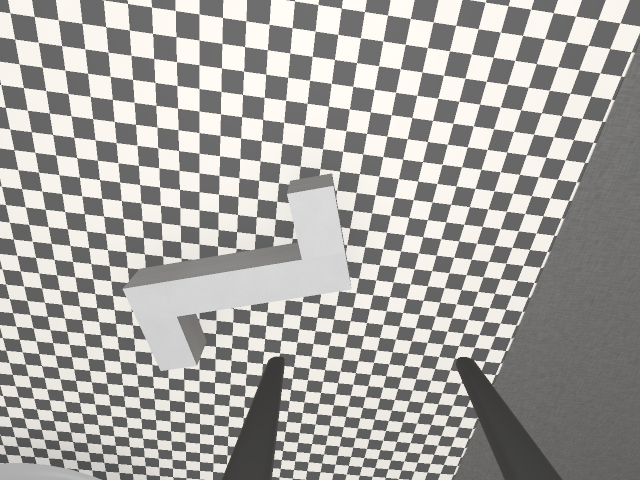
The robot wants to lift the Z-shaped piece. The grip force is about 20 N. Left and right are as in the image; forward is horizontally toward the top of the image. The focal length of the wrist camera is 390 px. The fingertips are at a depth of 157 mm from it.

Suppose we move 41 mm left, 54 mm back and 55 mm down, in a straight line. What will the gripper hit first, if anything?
Nothing

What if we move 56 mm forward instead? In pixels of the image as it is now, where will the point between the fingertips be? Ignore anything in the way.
(379, 234)

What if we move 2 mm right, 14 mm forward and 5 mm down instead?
(375, 326)

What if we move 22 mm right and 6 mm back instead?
(424, 373)

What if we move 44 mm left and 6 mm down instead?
(262, 351)

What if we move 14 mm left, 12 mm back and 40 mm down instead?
(332, 324)

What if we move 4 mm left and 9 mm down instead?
(358, 346)

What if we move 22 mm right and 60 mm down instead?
(397, 283)
